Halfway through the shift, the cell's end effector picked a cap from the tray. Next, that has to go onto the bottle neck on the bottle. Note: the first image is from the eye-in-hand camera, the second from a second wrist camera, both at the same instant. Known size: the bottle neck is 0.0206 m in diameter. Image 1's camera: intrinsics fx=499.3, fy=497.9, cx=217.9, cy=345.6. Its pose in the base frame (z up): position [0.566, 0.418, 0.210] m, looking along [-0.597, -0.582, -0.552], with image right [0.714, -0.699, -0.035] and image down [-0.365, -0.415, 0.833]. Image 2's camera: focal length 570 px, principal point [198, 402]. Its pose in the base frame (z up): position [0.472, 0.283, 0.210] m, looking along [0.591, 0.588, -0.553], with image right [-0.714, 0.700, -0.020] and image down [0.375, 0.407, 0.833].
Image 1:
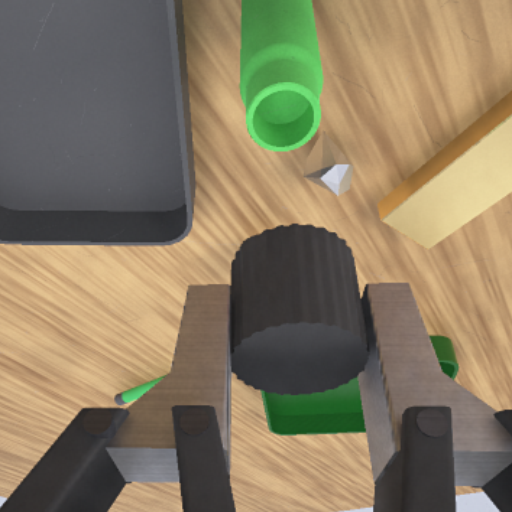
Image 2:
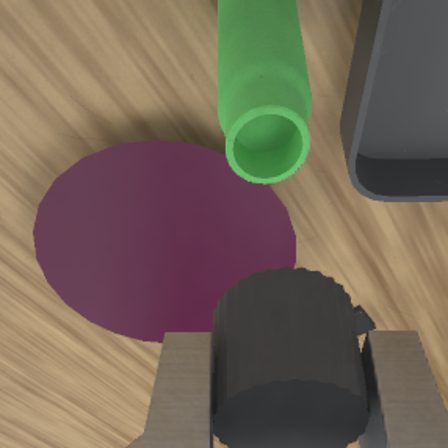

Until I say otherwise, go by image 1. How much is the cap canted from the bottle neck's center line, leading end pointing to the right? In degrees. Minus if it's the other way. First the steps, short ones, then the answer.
Leading end at [291, 269]
20 mm back along its center line: [297, 346]
If it were straight, that would be at [296, 346]
The difference has a component of 0.8 px to the right
At about 5.26 px/mm, that's 0.8 / 5.26 = 0.2 mm
Its rear end leans asin(0.2 / 20) = 1° that way, so its leading end points to the left
Final answer: -1

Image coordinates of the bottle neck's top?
[283, 120]

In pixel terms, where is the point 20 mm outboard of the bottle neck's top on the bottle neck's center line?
[286, 165]

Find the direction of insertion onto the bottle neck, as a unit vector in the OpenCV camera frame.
[0.04, -0.83, 0.55]

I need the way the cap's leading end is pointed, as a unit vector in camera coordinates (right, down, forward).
[0.03, -0.83, 0.55]

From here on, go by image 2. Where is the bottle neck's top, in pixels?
[267, 147]

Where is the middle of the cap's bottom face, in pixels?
[282, 318]

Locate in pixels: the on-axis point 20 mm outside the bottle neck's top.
[271, 200]

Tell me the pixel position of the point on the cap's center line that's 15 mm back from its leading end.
[286, 382]

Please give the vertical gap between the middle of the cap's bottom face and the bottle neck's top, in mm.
55.1

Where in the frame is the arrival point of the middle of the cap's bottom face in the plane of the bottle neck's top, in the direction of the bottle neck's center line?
[268, 147]

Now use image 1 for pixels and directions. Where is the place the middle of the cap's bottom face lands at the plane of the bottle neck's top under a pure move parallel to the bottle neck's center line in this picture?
[282, 120]
